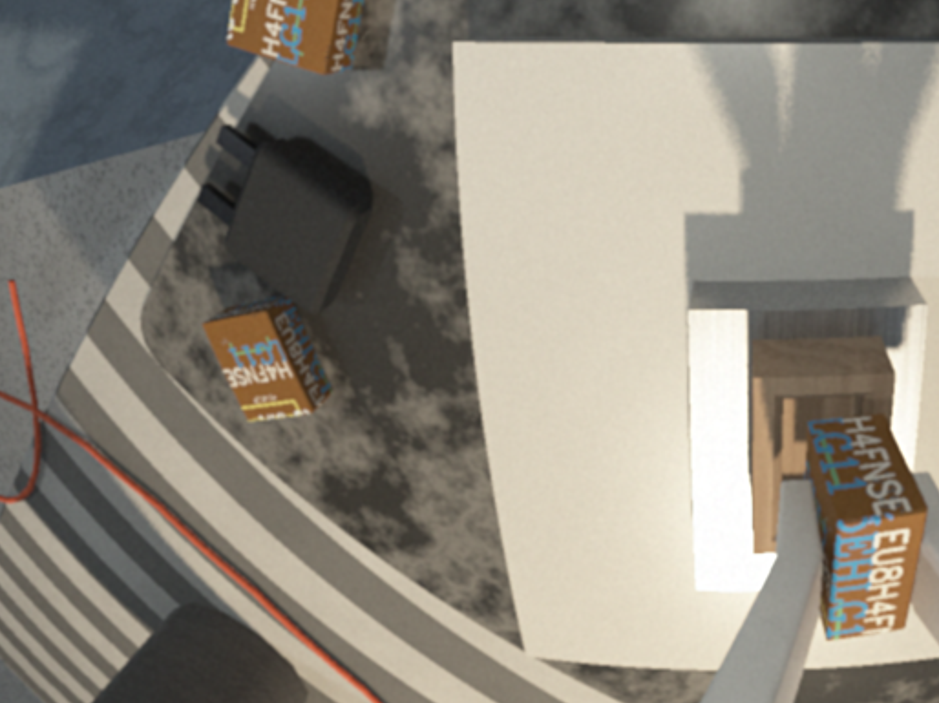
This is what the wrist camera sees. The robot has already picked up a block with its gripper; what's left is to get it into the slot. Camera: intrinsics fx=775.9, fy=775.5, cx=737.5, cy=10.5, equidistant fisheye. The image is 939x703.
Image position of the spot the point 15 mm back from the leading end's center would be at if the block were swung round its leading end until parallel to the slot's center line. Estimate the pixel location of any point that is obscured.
(849, 523)

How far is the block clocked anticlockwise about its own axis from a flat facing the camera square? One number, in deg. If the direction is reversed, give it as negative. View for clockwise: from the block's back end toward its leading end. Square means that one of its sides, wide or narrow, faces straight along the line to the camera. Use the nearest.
-16

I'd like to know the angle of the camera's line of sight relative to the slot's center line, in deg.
36

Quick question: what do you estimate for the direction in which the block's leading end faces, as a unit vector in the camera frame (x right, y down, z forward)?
[-0.10, -0.13, 0.99]

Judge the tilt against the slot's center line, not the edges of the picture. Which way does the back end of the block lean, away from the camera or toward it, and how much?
Away from the camera, 7 degrees.

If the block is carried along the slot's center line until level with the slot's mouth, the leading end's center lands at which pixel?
(837, 465)

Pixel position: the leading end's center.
(840, 480)

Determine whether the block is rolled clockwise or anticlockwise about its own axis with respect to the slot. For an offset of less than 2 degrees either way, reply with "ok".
ok

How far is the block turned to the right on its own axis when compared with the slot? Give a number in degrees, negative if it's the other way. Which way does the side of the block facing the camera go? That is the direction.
-1

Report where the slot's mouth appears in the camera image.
(821, 471)

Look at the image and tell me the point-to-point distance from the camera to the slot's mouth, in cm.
17.6 cm

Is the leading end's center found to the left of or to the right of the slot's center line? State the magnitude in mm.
3.7 mm right

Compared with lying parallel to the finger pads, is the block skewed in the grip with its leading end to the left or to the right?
Left
